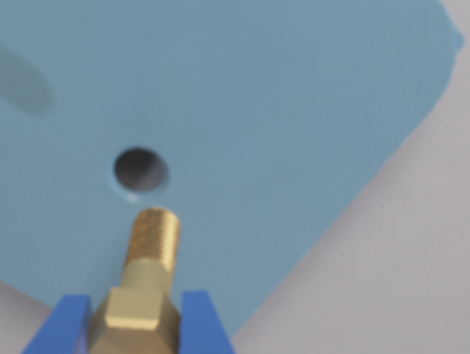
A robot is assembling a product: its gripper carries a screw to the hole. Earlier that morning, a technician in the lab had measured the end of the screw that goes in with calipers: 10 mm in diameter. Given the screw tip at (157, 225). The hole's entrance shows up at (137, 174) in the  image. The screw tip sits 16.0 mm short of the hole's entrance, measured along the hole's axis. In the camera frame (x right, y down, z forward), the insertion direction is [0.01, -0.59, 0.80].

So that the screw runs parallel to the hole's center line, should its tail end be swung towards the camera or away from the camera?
Towards

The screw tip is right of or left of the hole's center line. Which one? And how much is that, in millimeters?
Right, 5.8 mm

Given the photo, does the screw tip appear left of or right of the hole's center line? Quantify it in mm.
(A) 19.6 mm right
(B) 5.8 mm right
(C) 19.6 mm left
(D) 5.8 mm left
B

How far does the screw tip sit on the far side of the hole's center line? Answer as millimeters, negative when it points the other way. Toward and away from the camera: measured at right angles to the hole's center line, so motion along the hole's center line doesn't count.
+2.3

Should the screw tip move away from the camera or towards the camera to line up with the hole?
Towards

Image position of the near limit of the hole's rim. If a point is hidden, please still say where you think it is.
(141, 151)

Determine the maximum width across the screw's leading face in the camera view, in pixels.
46 px

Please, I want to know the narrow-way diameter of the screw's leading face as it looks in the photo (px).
37 px

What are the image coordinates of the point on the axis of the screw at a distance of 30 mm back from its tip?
(138, 323)

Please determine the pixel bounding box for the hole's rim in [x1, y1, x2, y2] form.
[112, 151, 163, 197]

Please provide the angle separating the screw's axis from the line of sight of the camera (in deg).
37°

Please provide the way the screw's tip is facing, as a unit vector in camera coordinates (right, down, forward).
[0.06, -0.67, 0.74]

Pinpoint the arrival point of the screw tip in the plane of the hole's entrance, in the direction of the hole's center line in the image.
(162, 188)
